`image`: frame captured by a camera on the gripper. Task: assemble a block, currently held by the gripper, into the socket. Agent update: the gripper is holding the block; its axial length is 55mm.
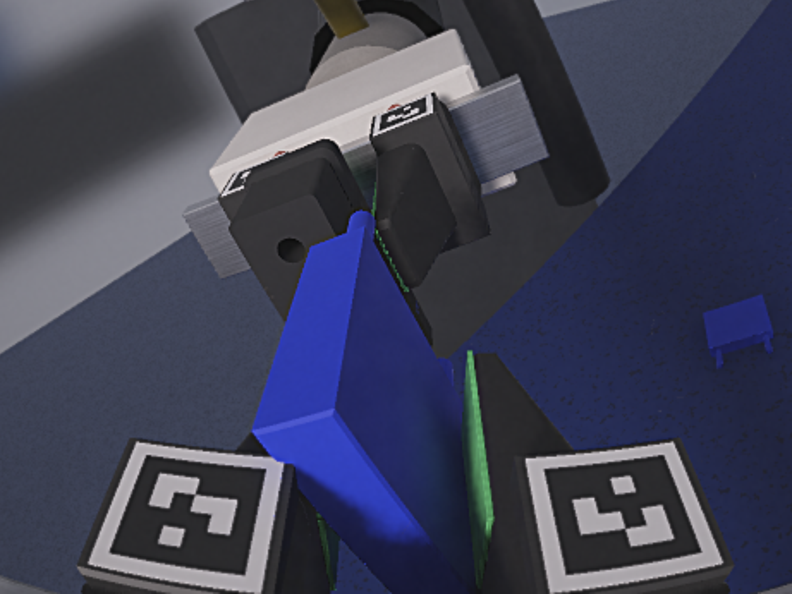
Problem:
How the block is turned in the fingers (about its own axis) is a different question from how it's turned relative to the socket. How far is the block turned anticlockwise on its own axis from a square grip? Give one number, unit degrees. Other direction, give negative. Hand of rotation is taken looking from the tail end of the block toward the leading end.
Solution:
25

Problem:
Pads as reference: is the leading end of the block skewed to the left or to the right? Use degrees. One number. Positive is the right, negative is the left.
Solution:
1

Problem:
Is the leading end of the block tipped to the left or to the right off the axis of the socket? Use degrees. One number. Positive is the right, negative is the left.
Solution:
1

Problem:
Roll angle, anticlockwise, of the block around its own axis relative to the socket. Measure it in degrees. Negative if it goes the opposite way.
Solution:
1

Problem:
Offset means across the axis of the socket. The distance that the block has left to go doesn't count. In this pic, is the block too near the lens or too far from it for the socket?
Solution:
Too near

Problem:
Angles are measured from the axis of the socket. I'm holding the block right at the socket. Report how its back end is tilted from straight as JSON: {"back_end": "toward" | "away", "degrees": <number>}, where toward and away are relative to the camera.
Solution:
{"back_end": "toward", "degrees": 3}

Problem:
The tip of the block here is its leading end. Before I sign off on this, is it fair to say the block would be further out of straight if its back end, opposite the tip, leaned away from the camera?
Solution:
No

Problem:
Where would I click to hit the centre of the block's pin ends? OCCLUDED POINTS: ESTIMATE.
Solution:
[403, 298]

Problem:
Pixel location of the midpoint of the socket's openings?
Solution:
[333, 322]

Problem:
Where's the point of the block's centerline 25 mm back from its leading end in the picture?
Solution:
[401, 388]

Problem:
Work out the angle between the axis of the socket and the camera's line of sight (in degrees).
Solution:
37

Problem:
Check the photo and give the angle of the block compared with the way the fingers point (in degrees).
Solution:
5

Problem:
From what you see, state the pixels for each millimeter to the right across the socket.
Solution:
5.5

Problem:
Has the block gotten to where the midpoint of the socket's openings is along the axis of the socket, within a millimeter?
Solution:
Yes

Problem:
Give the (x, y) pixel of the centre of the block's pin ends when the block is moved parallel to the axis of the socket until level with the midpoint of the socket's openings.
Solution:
[404, 295]

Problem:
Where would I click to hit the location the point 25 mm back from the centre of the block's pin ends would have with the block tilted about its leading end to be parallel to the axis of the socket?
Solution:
[402, 393]
